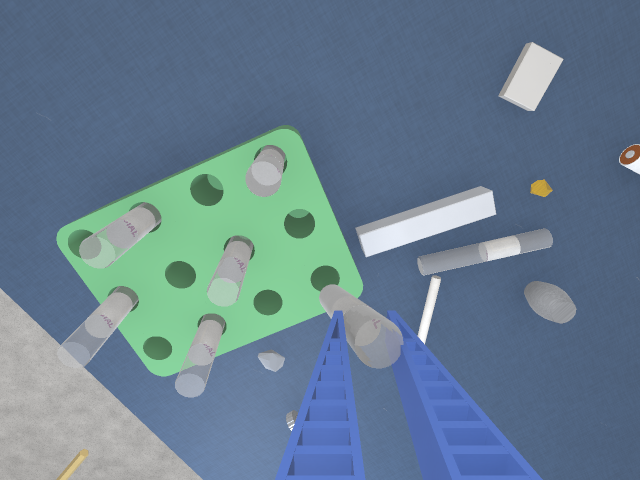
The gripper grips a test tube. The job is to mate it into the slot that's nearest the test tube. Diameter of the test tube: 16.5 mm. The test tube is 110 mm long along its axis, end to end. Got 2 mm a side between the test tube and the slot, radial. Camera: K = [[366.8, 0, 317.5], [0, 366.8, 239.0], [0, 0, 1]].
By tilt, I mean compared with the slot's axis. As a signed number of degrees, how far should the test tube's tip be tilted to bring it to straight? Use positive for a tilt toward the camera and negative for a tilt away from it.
+20°
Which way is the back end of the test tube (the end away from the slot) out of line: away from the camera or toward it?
Toward it
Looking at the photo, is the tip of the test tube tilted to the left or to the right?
To the left.
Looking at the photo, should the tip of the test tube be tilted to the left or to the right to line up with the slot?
To the right.
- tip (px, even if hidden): (332, 297)
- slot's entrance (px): (325, 278)
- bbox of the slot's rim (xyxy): [310, 265, 339, 292]
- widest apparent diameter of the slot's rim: 29 px
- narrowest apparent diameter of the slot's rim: 26 px
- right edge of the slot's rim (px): (339, 276)
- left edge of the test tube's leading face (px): (320, 299)
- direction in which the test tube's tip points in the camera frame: [-0.10, 0.02, 0.99]
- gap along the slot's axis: 27 mm
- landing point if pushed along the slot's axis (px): (328, 278)
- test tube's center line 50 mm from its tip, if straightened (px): (342, 345)
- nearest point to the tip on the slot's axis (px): (328, 297)
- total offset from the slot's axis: 2 mm
